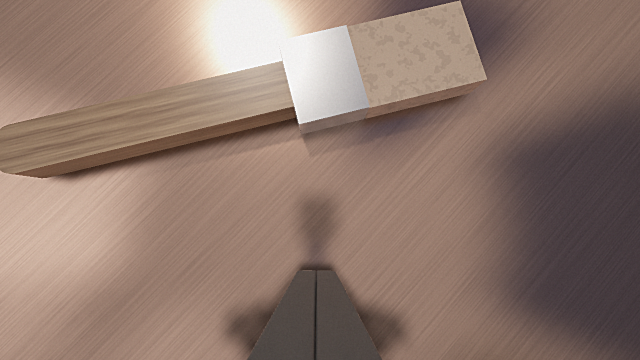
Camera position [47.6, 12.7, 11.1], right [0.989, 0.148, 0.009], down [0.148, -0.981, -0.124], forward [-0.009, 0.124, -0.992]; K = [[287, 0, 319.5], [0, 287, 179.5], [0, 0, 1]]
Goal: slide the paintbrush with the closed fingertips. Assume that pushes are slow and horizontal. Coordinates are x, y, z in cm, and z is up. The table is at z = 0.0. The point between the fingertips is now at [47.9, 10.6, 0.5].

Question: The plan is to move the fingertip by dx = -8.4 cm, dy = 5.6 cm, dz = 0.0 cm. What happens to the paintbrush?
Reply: It slides, and turns clockwise by about 15° (seen from above).

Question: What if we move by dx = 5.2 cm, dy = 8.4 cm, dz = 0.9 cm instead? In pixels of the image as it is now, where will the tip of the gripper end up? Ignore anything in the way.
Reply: [492, 65]

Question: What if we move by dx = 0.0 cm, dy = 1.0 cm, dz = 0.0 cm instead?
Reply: [320, 248]

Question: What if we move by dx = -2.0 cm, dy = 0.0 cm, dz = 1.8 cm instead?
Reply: [250, 278]
